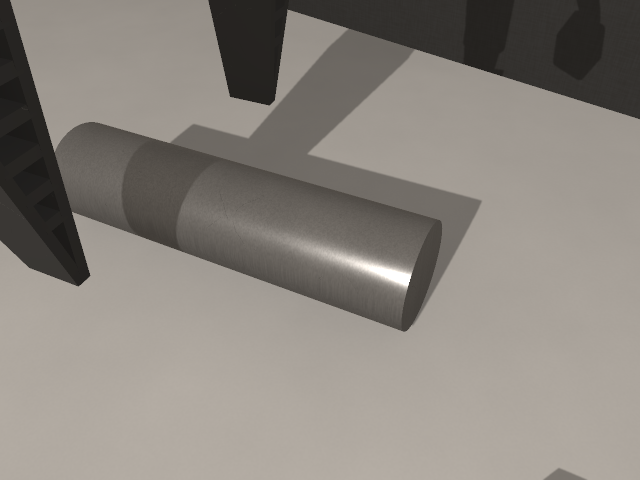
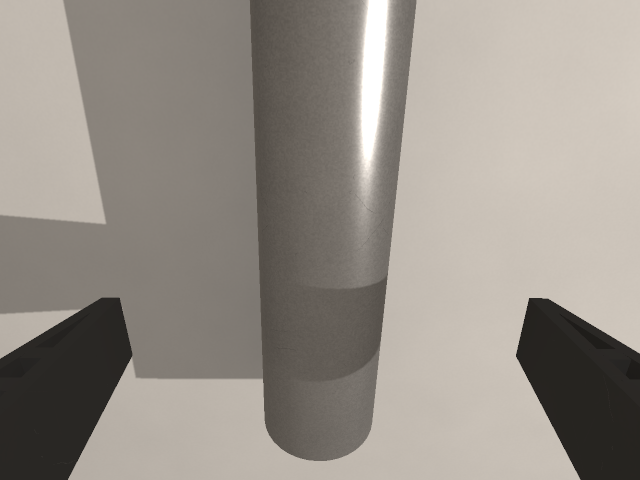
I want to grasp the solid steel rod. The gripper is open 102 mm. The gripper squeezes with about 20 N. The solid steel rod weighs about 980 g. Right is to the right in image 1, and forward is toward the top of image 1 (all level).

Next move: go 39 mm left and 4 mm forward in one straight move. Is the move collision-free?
Yes.
